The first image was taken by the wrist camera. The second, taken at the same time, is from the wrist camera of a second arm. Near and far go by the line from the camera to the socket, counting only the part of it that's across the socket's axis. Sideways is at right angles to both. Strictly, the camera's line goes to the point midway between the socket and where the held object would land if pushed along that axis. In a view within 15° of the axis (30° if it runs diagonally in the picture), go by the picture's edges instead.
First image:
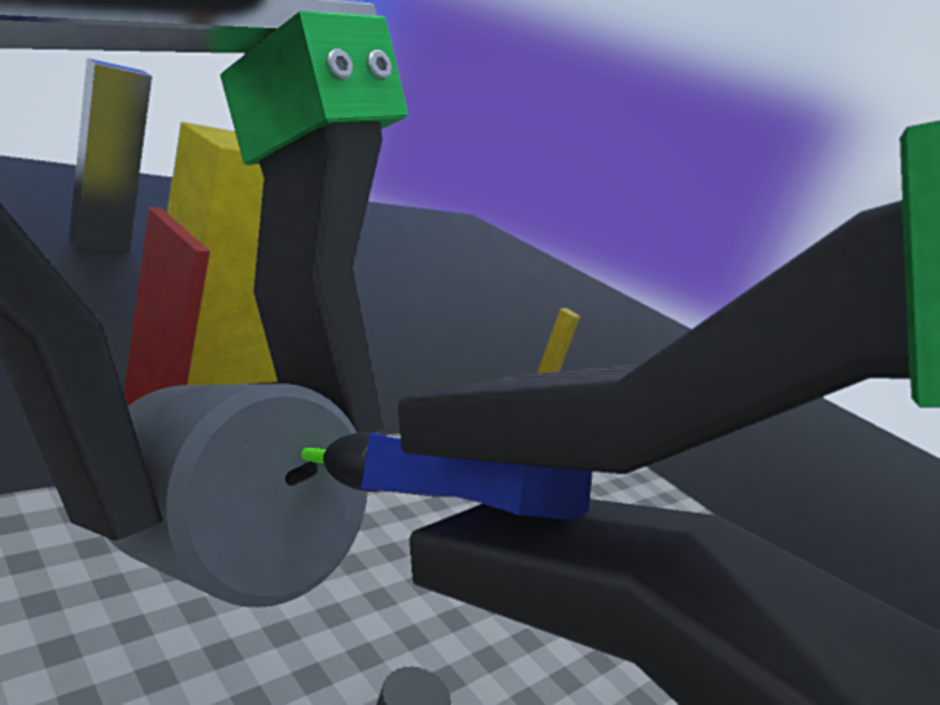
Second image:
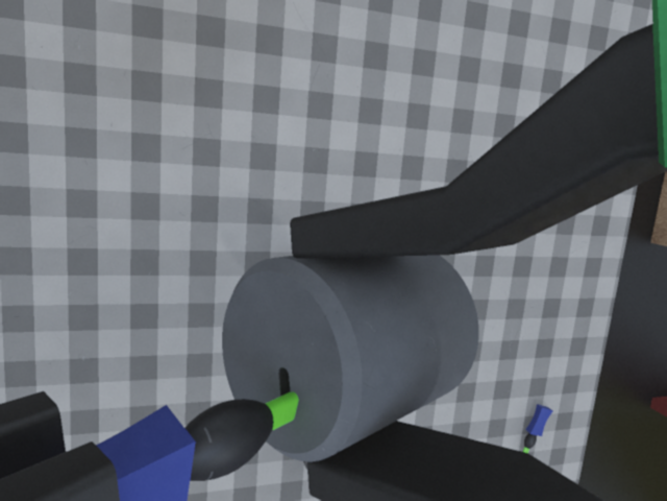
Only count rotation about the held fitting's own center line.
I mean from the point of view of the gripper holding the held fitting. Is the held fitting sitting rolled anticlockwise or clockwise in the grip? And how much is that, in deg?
18° clockwise
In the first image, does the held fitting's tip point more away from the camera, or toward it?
away
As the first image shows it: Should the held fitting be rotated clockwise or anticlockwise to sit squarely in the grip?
anticlockwise
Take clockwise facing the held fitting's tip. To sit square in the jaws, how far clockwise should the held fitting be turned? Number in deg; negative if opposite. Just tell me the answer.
18
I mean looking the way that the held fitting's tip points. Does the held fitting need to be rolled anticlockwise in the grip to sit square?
yes
